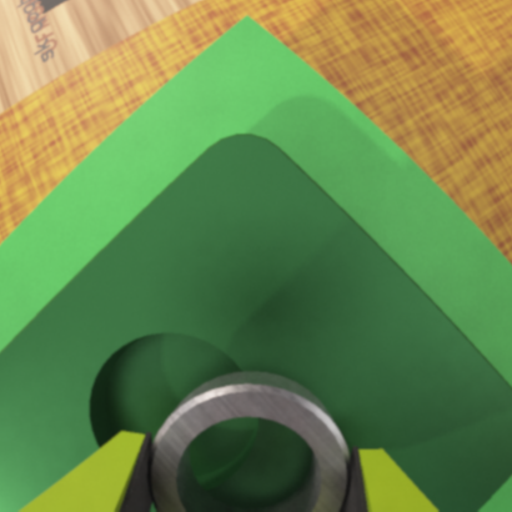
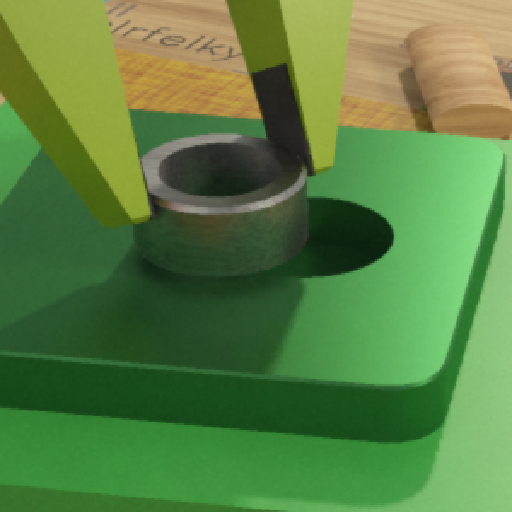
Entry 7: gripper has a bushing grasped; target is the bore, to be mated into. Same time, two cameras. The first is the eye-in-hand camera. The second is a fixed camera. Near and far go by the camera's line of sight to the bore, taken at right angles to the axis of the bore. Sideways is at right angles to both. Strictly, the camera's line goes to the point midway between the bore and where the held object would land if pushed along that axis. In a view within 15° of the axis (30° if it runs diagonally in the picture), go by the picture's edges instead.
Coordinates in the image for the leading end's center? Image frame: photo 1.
[250, 455]
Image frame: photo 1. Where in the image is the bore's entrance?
[170, 417]
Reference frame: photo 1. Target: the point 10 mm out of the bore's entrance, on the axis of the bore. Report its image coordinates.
[160, 430]
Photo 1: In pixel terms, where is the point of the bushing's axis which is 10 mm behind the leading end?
[249, 473]
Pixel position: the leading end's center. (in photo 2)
[221, 235]
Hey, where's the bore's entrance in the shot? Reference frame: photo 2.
[307, 236]
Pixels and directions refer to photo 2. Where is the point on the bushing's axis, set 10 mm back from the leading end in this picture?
[219, 190]
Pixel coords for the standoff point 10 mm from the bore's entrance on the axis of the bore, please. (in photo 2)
[307, 192]
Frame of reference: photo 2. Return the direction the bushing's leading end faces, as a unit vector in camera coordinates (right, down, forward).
[-0.04, 0.89, 0.46]
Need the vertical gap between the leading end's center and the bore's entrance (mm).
2.2
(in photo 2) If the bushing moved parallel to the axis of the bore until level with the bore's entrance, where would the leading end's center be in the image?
[221, 244]
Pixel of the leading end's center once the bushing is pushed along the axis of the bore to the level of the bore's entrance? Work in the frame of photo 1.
[251, 452]
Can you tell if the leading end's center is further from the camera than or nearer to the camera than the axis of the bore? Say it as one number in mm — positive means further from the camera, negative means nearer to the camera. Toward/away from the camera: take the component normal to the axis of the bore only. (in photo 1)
1.0
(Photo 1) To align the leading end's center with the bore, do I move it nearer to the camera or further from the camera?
Nearer
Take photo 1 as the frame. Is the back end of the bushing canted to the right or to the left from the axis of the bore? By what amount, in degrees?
0 degrees
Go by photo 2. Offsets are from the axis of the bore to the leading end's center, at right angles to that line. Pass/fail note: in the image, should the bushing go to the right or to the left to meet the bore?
To the right
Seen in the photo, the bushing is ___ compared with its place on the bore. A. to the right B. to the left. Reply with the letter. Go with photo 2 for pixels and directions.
B
